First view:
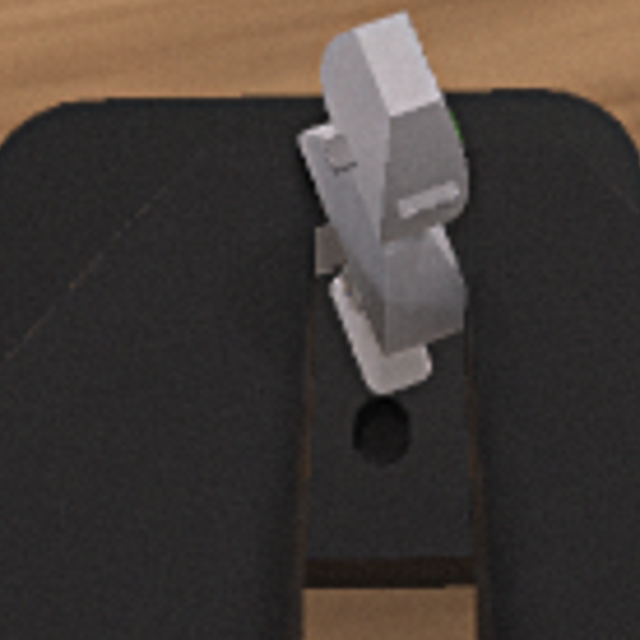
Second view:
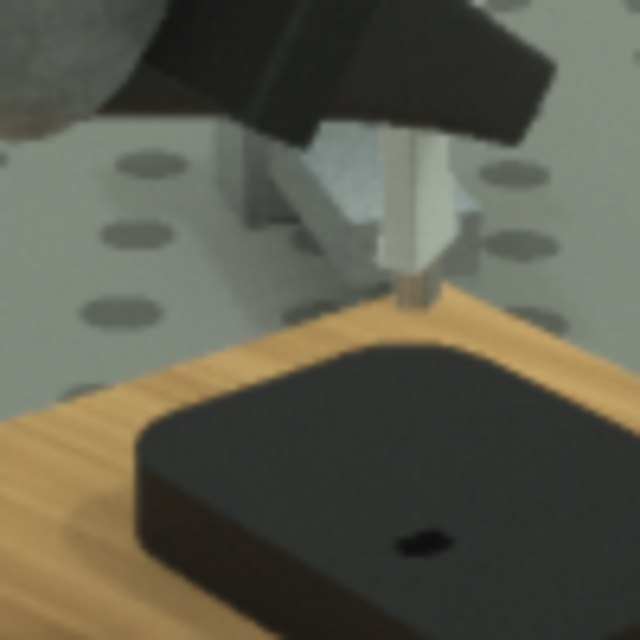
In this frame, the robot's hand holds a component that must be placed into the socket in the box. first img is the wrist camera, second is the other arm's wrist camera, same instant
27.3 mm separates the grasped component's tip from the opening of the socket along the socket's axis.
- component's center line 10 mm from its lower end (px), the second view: (416,202)
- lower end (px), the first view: (379,346)
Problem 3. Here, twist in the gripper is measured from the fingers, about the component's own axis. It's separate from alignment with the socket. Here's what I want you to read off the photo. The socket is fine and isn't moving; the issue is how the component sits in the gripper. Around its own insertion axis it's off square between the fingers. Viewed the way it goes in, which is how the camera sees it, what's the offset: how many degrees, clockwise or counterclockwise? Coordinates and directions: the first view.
21 degrees counterclockwise
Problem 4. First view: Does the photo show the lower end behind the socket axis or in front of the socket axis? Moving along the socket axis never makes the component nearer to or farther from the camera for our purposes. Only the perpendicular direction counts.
in front
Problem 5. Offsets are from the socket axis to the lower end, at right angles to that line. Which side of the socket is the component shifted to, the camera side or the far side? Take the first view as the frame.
The camera side, 3.6 mm.
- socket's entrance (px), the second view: (423,542)
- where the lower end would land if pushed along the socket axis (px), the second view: (408,559)
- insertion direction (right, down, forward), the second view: [-0.02, 0.88, 0.47]
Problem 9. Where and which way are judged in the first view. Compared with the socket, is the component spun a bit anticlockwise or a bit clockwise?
anticlockwise
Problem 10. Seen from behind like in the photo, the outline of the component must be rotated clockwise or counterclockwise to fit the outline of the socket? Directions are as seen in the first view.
clockwise
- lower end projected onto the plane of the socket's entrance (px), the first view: (401,465)
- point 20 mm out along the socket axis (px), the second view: (430,354)
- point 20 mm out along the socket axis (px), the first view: (364,342)
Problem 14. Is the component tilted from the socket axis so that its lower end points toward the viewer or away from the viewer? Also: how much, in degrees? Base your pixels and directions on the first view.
8° away
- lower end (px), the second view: (417,296)
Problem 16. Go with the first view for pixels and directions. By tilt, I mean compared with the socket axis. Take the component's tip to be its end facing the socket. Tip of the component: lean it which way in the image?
Right
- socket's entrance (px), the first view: (381,429)
